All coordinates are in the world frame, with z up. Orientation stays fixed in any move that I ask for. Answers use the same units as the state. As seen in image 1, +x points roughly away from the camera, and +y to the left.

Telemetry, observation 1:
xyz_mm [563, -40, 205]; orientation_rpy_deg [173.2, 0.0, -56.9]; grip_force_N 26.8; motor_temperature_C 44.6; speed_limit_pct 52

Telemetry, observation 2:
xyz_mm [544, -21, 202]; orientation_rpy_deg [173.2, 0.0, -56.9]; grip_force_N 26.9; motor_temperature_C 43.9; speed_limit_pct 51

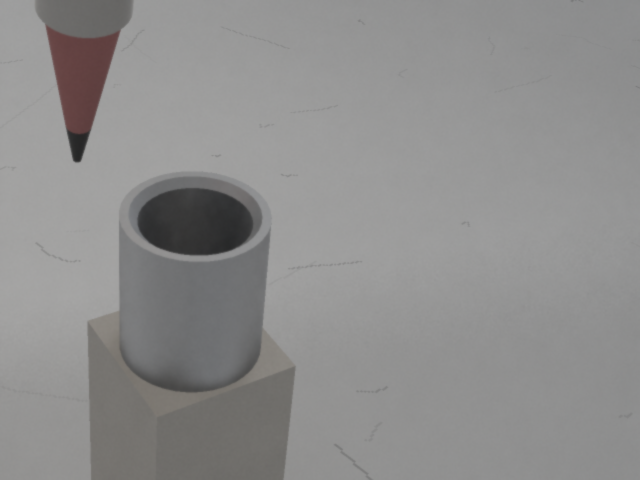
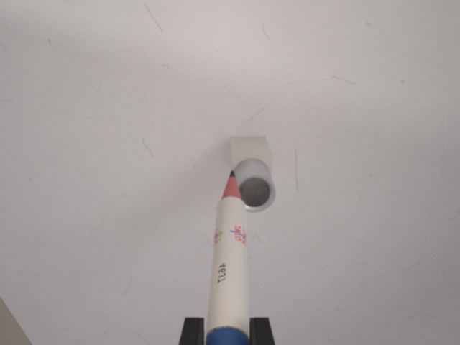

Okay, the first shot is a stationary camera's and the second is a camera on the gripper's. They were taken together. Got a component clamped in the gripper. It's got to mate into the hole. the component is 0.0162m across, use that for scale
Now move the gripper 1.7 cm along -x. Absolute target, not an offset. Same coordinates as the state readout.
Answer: [527, -21, 202]

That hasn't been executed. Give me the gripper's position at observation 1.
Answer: [563, -40, 205]

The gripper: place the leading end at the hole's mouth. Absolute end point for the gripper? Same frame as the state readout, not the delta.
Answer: [537, -44, 197]
